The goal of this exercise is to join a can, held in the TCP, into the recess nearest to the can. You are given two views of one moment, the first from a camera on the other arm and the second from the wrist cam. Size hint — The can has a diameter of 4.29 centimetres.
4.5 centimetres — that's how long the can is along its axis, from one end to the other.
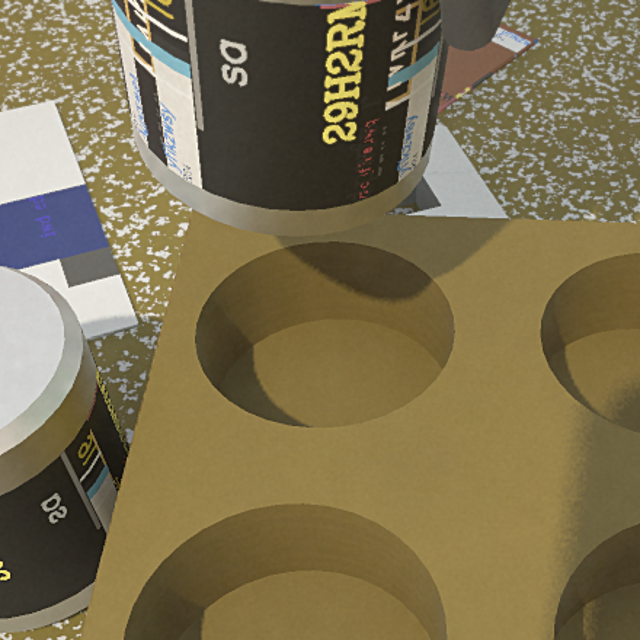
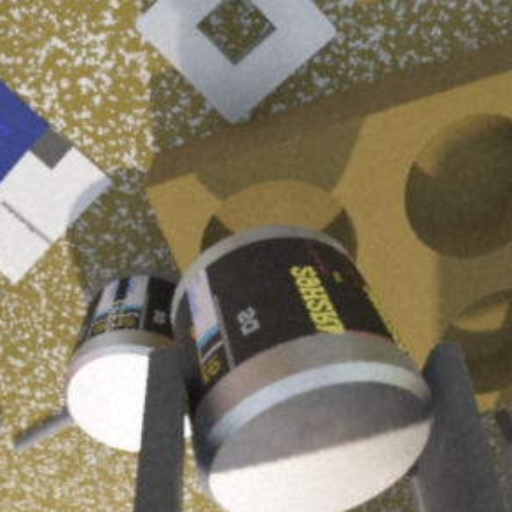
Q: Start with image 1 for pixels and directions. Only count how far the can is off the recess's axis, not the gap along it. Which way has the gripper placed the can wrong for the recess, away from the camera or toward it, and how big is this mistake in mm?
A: Away from the camera, 8 mm.

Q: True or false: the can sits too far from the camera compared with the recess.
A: True

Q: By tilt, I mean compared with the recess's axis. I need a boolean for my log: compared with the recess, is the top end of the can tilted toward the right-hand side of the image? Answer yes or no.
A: yes

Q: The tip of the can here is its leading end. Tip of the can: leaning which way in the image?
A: Left

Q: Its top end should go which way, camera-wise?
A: Away from the camera.

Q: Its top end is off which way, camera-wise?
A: Toward the camera.

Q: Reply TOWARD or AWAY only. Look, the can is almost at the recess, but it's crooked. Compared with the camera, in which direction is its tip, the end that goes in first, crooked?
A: AWAY

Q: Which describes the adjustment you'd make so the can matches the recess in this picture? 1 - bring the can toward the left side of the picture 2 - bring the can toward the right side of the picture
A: 2
